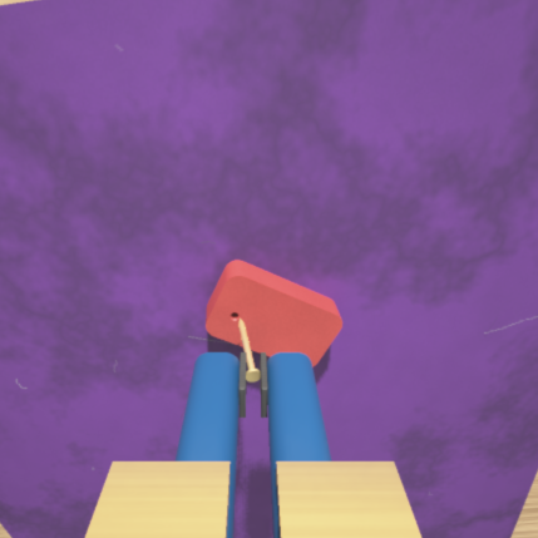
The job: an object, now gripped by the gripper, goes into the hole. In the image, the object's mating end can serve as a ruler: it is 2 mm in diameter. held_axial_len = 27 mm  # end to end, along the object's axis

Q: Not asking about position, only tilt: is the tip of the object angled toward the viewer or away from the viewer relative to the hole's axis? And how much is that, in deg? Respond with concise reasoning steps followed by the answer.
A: Tip at x=240, y=318
20 mm back along its center line: x=249, y=359
If it were straight, that would be at x=242, y=354
The difference has a component of 6.4 px away from the viewer
At about 2.73 px/mm, that's 6.4 / 2.73 = 2.3 mm
Its back end leans asin(2.3 / 20) = 7° that way, so its tip points toward the viewer
Answer: Toward, 7 deg

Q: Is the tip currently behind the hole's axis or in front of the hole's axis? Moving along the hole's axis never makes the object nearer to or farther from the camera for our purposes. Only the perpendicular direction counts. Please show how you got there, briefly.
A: Tip at x=240, y=318, hole at x=234, y=316
Gap along the axis ≈ 6.0 mm
Pushed straight in, it lands at x=239, y=309
Its miss has a component of 7.0 px toward the viewer
Scale that way ≈ 2.53 px/mm
Offset = 7.0 / 2.53 = 2.8 mm
Answer: In front

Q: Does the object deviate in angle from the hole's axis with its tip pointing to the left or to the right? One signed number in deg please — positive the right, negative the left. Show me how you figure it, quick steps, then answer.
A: Tip at x=240, y=318
20 mm back along its center line: x=249, y=359
If it were straight, that would be at x=242, y=354
The difference has a component of 6.3 px to the right
At about 3.39 px/mm, that's 6.3 / 3.39 = 1.9 mm
Its back end leans asin(1.9 / 20) = 5° that way, so its tip points to the left
Answer: -5
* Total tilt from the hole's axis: 9 deg
